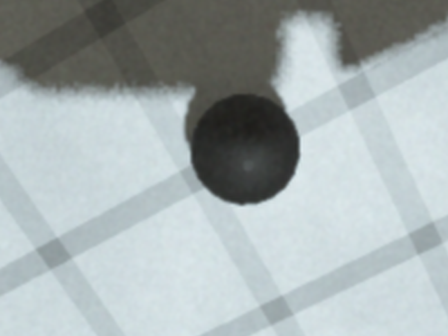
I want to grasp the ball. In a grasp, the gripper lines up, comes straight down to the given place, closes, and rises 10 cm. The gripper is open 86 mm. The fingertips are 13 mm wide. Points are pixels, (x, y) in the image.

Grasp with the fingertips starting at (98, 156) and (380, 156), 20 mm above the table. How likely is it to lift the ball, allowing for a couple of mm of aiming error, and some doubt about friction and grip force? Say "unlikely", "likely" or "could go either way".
likely
